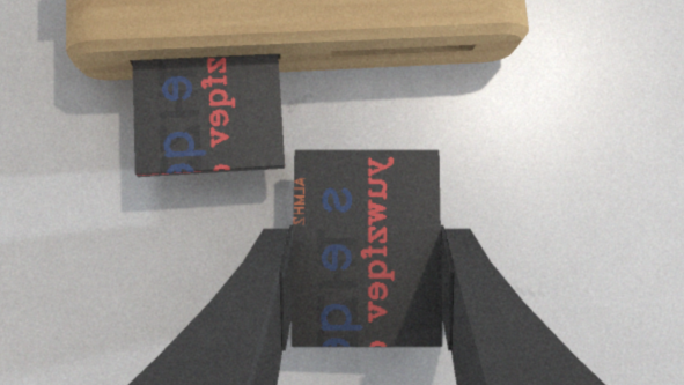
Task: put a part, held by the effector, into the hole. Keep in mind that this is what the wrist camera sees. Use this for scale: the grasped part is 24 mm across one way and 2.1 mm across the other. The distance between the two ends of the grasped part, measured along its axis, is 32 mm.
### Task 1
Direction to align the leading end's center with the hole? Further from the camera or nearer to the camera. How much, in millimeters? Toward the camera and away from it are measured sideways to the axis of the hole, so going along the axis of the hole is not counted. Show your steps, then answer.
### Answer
Leading end at [366, 150], hole at [403, 50]
Gap along the axis ≈ 17.2 mm
Pushed straight in, it lands at [358, 53]
Its miss has a component of 1.6 px nearer to the camera
Scale that way ≈ 1.9 px/mm
Offset = 1.6 / 1.9 = 0.8 mm
=> 0.8 mm further

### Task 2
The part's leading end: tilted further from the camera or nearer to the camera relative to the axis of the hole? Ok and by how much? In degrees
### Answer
0 degrees

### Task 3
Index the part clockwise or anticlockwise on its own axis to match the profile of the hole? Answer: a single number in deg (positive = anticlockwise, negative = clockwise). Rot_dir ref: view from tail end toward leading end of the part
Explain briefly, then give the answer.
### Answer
Across its leading end, its midline runs from [294, 150] to [438, 150]
Matched to the hole, that would run from [294, 149] to [438, 152]
So it's rolled about 5° anticlockwise
=> -5

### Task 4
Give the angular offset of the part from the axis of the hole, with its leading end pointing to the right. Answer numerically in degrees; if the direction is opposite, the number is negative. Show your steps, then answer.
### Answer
Leading end at [366, 150]
30 mm back along its center line: [366, 334]
If it were straight, that would be at [382, 333]
The difference has a component of 15.2 px to the left
At about 6.27 px/mm, that's 15.2 / 6.27 = 2.4 mm
Its tail end leans asin(2.4 / 30) = 5° that way, so its leading end points to the right
=> 5

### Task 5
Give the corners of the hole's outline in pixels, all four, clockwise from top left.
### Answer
[331, 51], [476, 44], [472, 50], [330, 56]

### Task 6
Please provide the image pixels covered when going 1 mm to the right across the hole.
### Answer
5.8

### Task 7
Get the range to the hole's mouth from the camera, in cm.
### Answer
16.0 cm

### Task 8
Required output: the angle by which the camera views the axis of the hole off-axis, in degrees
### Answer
71

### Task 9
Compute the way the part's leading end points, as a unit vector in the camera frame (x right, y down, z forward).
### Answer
[0.00, -0.97, 0.22]

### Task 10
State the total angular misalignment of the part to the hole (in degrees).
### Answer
5
